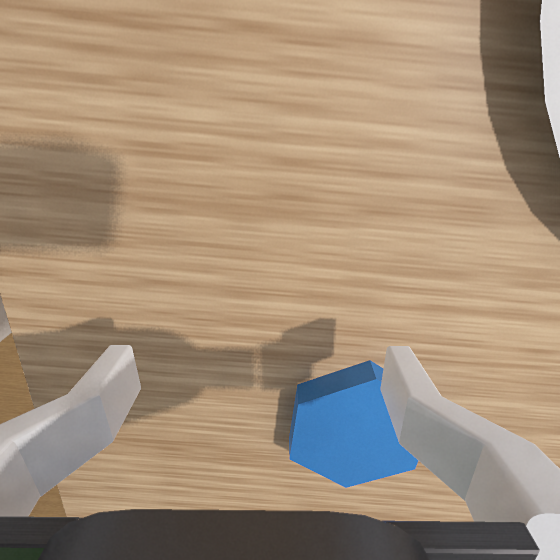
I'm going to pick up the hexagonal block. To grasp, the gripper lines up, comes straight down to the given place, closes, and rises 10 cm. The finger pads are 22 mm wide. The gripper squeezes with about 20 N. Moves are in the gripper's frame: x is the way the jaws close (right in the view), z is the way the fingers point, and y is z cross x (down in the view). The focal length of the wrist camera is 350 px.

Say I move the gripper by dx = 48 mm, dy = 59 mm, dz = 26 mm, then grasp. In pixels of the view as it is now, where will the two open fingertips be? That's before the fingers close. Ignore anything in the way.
(266, 424) and (449, 425)

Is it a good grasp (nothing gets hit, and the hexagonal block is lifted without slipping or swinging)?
Yes

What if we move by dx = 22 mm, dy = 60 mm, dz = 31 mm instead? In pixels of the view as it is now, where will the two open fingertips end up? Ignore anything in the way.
(218, 417) and (395, 419)

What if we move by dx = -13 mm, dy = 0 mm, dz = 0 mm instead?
(104, 368) and (350, 369)

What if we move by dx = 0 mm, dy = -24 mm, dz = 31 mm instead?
(153, 278) and (372, 278)

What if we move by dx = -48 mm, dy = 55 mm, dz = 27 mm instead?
(85, 415) and (265, 416)
